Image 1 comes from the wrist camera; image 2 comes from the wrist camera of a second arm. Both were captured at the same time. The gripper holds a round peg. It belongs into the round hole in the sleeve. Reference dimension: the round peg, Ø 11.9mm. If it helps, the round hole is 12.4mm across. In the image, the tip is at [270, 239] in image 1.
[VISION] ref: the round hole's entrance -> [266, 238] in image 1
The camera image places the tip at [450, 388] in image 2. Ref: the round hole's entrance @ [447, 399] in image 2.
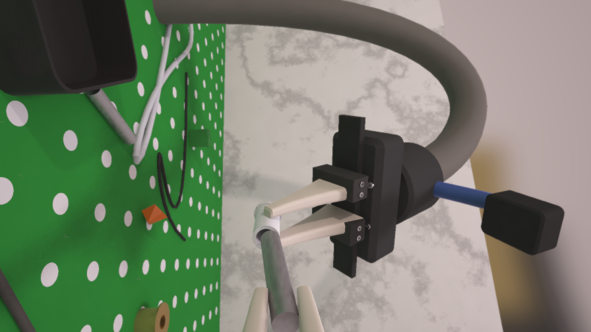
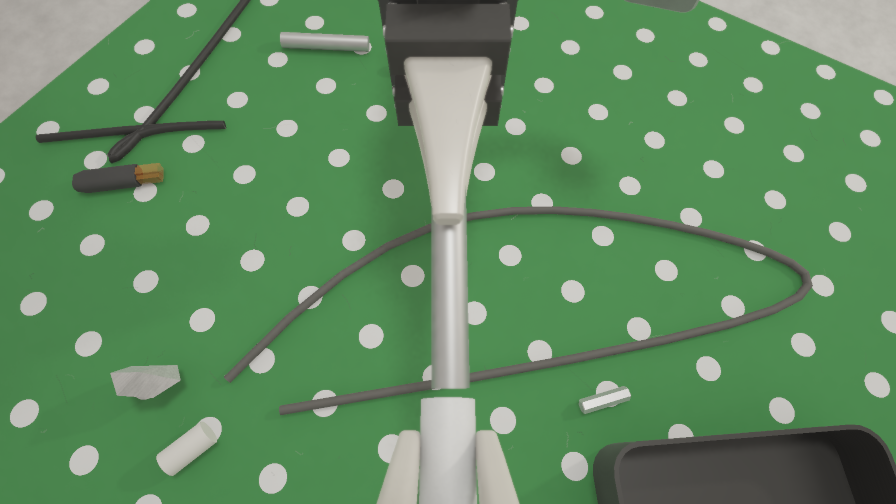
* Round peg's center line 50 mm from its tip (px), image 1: [280, 292]
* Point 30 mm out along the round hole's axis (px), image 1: [263, 265]
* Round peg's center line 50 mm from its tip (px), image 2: [449, 234]
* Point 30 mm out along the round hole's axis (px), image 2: [447, 307]
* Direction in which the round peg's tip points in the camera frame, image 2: [0.01, 0.97, -0.24]
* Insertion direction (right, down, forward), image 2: [0.00, 0.93, -0.36]
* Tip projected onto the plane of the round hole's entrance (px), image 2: [450, 398]
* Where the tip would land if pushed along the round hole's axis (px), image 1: [270, 236]
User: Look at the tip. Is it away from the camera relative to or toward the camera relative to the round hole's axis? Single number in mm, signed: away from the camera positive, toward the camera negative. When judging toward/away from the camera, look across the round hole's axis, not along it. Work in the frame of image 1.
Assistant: -1.1
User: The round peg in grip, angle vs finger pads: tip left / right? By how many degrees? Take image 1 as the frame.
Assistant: Left, 7 degrees
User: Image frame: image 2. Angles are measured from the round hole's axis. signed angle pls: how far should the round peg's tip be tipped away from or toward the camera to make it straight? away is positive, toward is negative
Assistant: -7°
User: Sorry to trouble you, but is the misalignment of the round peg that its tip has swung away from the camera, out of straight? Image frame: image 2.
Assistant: Yes
